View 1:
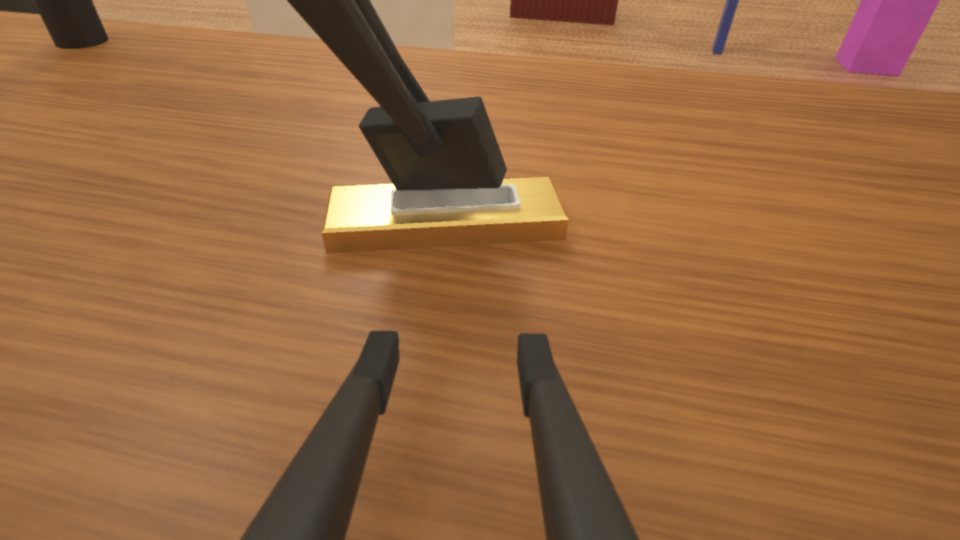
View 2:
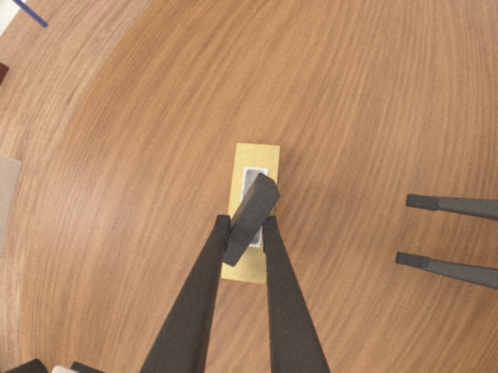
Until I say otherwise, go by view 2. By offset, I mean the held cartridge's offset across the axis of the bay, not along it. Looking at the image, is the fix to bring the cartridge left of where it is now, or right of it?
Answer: The fix is to bring it right.
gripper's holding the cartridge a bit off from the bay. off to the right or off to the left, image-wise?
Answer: to the left
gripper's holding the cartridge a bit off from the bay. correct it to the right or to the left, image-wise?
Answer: to the right
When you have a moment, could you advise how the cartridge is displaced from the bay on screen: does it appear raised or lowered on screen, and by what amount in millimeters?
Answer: Lowered, 2.0 mm
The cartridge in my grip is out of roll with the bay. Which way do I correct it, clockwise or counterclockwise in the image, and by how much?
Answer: Counterclockwise, by 25°.
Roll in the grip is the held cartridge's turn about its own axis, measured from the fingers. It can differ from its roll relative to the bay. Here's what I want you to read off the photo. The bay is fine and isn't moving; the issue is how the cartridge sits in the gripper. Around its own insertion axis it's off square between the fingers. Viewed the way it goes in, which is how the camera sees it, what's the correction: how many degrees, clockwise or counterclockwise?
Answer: 29 degrees counterclockwise
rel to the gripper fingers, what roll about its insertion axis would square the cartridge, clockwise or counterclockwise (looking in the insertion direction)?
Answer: counterclockwise
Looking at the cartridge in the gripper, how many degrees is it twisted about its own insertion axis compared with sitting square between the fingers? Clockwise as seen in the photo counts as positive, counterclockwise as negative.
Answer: 29°
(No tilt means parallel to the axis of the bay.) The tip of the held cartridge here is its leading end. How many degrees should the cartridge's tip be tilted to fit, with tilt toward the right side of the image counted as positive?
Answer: 6°
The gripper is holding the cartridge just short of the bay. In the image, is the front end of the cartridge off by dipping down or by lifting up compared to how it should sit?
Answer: up
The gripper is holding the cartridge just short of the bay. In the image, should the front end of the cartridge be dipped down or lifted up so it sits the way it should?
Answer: down
